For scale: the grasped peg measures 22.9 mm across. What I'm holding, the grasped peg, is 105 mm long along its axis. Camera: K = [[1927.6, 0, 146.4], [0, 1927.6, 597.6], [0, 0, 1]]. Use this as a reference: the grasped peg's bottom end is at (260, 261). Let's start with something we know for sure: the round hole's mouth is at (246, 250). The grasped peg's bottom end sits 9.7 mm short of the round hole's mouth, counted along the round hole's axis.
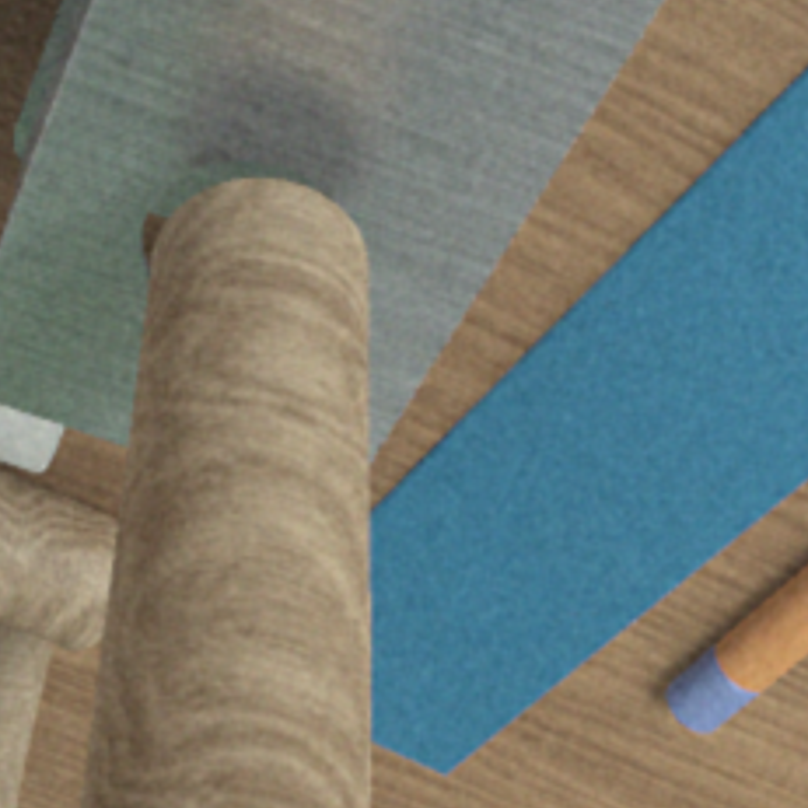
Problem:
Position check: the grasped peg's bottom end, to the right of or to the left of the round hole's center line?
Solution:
right

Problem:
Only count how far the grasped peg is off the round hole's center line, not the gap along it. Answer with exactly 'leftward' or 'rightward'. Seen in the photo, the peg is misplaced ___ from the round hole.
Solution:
rightward

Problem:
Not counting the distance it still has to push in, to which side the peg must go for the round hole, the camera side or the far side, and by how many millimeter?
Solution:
To the far side, 6.0 mm.

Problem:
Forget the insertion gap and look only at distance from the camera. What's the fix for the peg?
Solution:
Move it away from the camera.

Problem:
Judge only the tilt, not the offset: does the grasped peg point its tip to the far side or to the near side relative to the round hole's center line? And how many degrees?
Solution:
far side, 2 degrees

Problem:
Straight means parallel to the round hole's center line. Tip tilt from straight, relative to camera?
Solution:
2° away from the camera.

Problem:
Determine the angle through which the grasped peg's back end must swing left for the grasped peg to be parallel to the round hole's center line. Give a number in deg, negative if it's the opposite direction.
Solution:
1
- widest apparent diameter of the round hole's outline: 212 px
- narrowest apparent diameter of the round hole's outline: 171 px
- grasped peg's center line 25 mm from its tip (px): (250, 411)
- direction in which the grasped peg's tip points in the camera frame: [0.08, -0.71, 0.70]
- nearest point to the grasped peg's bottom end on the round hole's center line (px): (240, 304)
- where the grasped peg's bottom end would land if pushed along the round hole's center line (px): (265, 207)
